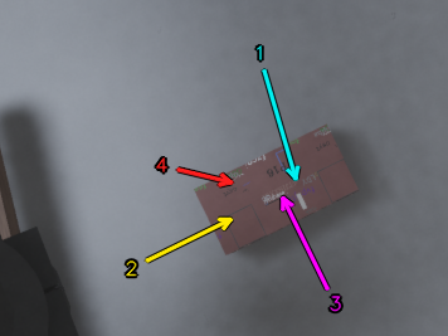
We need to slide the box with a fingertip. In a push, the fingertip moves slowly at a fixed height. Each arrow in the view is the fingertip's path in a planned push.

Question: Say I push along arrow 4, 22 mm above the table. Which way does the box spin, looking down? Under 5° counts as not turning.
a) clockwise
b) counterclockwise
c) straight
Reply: b
